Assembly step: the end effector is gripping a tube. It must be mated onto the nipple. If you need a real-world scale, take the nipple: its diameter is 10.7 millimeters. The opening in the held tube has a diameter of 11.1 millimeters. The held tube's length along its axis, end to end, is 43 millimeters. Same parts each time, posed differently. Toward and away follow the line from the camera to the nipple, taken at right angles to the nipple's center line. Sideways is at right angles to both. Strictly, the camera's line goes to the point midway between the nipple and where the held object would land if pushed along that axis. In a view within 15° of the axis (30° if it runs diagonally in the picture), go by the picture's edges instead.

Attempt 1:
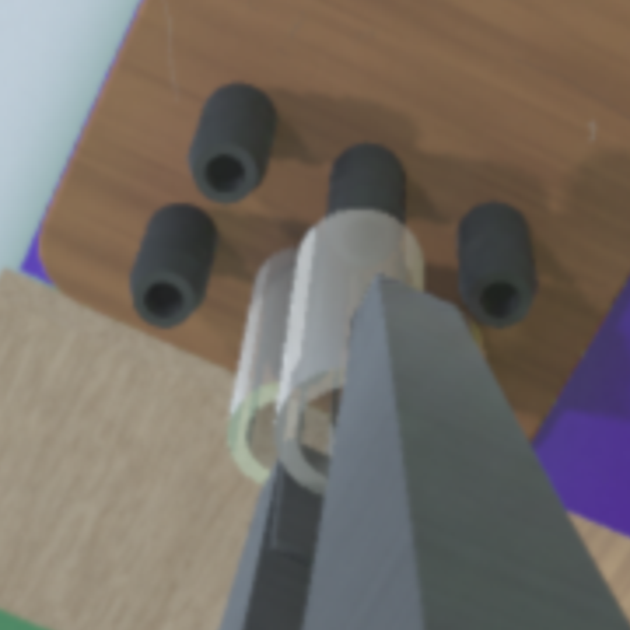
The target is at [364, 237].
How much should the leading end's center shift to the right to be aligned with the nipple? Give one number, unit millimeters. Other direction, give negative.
0.3
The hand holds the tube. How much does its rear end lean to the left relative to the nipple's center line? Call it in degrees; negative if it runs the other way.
0
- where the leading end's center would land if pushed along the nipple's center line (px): [363, 224]

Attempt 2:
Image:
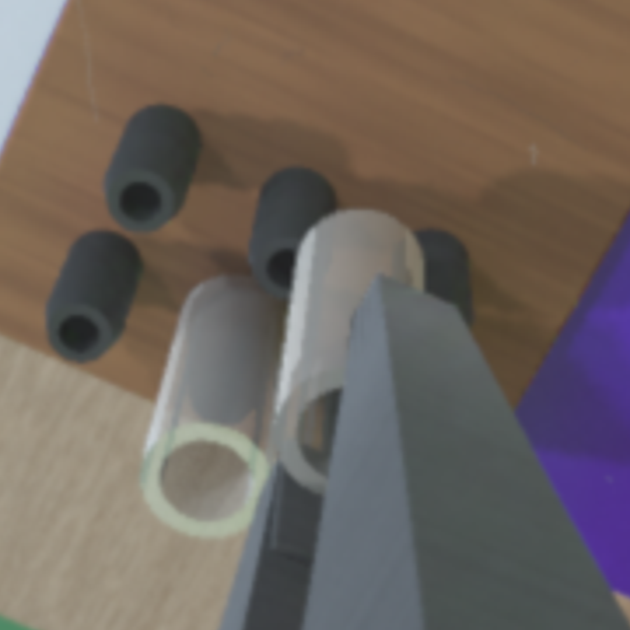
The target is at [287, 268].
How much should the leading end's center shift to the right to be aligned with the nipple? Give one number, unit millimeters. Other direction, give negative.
-8.8
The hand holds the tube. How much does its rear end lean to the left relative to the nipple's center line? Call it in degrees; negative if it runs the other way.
0
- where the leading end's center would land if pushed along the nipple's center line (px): [360, 266]

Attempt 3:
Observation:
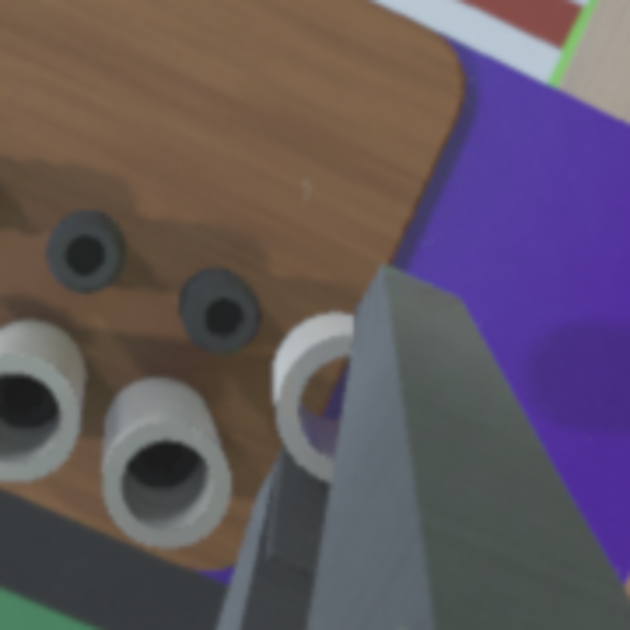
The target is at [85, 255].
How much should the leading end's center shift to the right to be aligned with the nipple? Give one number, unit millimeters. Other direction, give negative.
-30.9
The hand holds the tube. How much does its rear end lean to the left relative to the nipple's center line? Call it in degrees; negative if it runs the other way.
5
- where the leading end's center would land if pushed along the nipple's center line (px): [323, 363]

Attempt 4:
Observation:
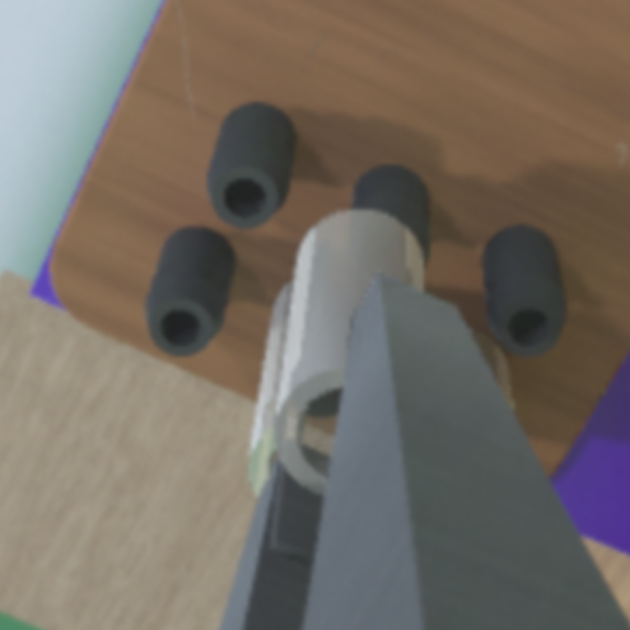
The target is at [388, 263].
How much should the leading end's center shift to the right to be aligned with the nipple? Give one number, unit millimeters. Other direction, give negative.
3.5
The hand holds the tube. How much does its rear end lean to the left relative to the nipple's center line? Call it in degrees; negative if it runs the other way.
0
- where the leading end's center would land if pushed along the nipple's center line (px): [361, 251]

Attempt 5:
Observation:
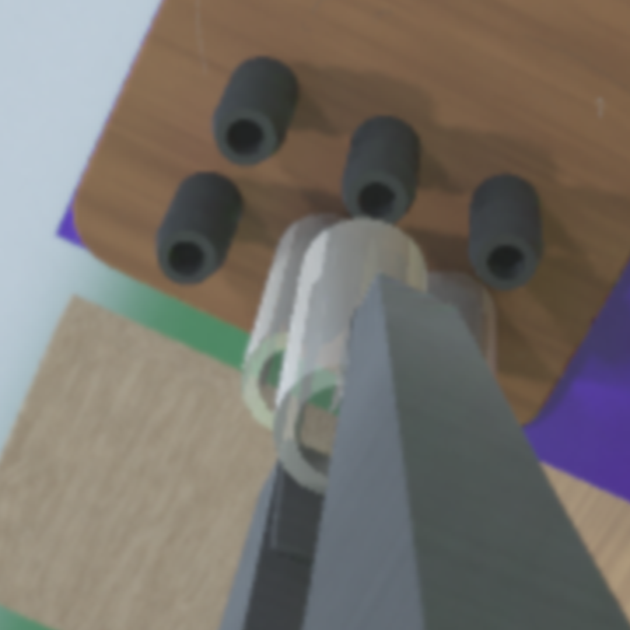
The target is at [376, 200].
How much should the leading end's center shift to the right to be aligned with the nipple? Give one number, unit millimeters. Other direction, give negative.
0.0
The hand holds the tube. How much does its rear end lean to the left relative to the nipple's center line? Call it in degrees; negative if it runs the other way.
-1
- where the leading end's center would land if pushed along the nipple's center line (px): [376, 200]

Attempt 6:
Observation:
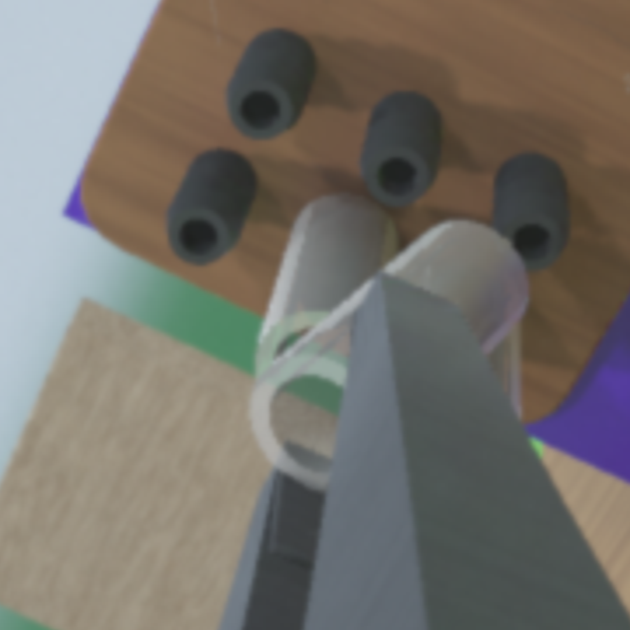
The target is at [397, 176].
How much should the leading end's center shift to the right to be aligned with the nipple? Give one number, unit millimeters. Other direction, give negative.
-10.4
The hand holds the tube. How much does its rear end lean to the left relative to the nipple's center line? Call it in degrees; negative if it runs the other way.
20
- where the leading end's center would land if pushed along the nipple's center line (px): [472, 220]

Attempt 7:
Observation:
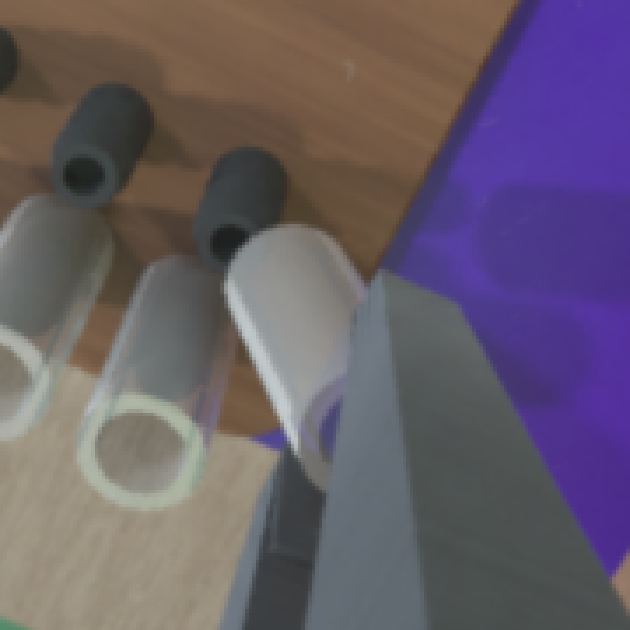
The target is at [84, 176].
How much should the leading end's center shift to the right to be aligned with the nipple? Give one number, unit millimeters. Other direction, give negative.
-27.9
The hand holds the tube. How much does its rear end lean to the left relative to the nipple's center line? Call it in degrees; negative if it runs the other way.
-15
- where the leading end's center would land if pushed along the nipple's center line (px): [289, 276]

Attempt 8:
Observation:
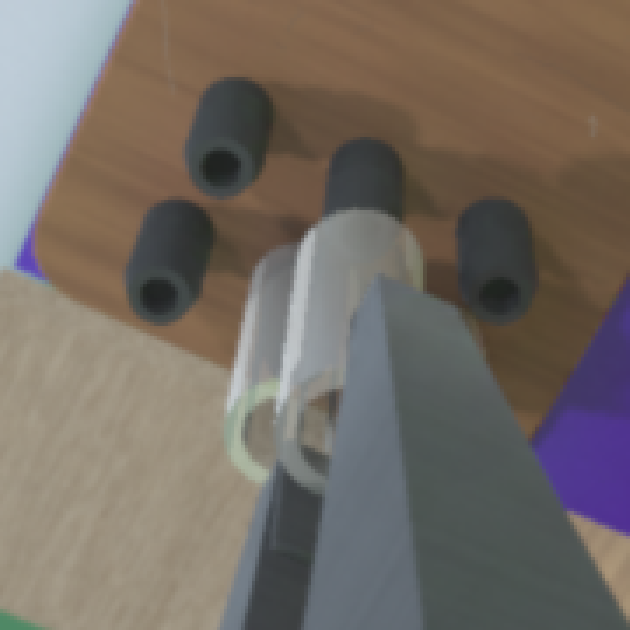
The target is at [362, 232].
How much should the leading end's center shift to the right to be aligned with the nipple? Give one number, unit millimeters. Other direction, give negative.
0.0
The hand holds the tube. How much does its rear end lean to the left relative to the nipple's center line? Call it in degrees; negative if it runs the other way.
0
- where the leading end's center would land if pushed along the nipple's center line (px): [362, 232]
